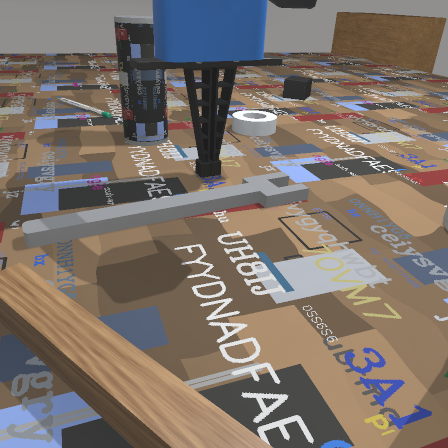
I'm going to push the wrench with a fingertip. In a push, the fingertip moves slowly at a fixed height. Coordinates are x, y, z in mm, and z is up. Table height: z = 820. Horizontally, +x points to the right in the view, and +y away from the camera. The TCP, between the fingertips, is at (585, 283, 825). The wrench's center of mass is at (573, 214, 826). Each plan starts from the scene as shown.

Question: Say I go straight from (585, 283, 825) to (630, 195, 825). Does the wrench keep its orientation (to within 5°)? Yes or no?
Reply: No

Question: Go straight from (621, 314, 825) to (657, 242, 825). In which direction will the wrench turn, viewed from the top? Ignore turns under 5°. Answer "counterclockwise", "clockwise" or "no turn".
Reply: clockwise

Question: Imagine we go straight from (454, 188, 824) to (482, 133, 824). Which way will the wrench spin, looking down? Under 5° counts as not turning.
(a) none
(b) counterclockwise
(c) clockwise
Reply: b

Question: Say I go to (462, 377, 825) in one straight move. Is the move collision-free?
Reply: No.

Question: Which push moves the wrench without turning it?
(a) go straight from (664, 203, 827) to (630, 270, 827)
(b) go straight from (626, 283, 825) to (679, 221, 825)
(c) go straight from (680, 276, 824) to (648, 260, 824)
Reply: (c)

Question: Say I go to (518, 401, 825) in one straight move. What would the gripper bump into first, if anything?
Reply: The can

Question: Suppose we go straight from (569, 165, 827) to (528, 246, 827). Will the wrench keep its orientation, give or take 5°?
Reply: No.

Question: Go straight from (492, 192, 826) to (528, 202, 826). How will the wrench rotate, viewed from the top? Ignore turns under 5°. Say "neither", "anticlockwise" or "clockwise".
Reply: neither

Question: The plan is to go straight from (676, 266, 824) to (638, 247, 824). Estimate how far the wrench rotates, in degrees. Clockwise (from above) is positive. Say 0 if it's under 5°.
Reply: 0

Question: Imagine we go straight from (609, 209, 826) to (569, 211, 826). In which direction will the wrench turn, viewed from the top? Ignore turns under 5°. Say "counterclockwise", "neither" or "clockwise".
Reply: neither

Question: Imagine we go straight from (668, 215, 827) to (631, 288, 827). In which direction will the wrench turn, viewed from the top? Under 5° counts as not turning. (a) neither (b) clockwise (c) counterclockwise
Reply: c

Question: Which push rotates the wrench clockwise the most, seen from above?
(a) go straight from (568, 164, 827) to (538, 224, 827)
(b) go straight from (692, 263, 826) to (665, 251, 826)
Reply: (a)
